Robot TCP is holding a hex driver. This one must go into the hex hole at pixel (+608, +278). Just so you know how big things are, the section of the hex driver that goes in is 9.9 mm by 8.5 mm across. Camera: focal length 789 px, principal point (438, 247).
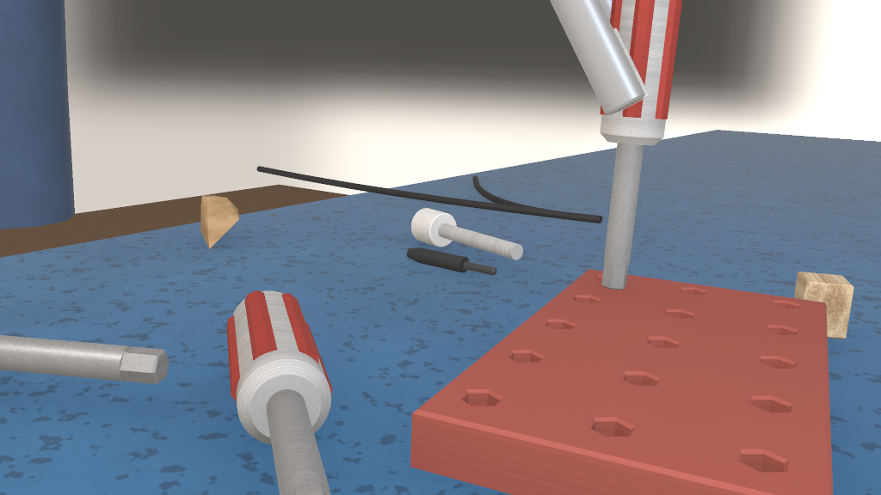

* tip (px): (613, 287)
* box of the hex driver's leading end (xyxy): [603, 284, 623, 289]
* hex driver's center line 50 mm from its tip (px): (628, 161)
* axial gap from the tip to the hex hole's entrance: 0.3 mm
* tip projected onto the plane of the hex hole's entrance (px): (613, 287)
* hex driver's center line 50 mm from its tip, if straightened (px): (625, 161)
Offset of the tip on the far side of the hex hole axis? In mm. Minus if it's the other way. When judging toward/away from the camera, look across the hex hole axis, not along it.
-13.9
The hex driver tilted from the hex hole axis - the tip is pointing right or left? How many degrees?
left, 1°
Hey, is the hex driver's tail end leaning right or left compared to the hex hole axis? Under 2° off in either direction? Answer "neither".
neither
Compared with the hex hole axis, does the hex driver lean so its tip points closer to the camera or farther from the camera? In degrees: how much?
closer, 1°
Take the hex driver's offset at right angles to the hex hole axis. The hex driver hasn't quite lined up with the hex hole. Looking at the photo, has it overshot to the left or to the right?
It has overshot to the right.
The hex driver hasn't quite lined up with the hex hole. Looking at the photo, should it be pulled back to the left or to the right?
It should be pulled back to the left.
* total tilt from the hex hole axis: 2°
